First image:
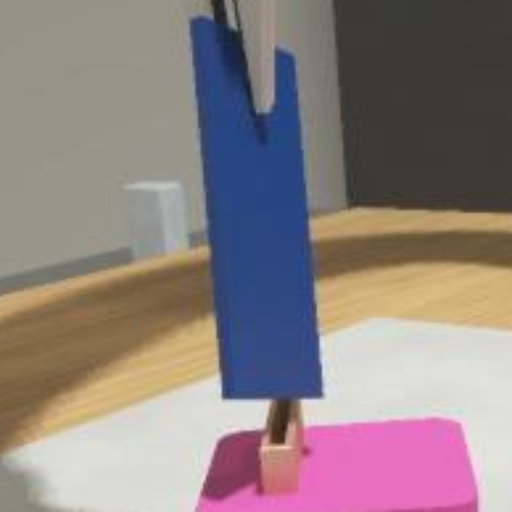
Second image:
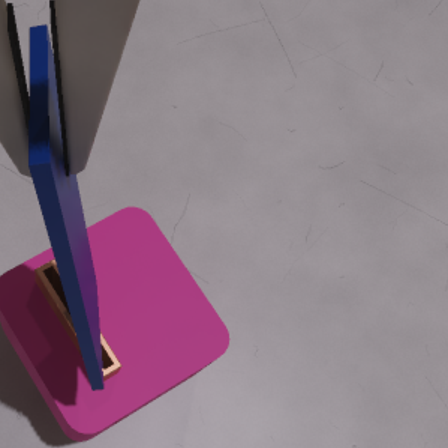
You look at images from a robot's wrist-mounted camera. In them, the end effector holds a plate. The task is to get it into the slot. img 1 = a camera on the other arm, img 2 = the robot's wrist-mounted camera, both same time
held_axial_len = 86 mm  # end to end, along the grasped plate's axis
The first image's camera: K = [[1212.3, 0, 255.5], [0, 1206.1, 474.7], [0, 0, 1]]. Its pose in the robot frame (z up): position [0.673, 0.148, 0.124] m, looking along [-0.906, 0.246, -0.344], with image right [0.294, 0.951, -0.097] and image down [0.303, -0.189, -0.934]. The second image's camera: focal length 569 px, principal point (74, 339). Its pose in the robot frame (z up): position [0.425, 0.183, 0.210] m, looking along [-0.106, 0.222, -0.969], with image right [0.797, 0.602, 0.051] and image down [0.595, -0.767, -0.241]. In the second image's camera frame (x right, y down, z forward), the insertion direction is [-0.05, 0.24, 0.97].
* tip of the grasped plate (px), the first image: (275, 399)
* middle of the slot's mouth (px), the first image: (281, 419)
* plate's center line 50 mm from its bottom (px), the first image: (257, 188)
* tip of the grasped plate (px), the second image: (94, 334)
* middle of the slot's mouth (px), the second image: (77, 316)
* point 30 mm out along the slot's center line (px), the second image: (84, 285)
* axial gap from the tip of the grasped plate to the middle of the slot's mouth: 8.0 mm
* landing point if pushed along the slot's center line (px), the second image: (92, 340)
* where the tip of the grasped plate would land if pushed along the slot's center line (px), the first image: (279, 430)
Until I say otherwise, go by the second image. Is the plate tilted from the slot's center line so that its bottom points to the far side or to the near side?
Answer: near side
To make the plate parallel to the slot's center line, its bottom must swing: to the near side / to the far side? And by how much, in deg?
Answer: far side, 13°
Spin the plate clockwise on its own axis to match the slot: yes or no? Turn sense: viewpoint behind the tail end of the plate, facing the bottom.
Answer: no
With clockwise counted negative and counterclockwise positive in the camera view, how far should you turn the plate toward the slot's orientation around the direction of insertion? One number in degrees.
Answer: +28°
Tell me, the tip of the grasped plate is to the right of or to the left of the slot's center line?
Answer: right
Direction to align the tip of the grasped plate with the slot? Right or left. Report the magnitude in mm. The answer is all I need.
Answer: left, 6.5 mm
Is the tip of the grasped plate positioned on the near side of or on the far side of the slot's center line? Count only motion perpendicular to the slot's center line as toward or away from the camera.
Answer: near side
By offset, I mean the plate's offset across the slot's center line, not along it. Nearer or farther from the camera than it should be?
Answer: nearer
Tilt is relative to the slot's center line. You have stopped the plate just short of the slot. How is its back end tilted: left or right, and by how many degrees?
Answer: Left, 15°
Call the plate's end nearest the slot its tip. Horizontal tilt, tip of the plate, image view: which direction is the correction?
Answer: Left
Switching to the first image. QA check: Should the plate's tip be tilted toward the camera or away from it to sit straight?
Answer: The tip should be tilted 20° away from the camera.
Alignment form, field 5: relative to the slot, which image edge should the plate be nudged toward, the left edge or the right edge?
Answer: Right edge
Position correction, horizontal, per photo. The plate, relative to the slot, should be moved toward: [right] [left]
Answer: Right
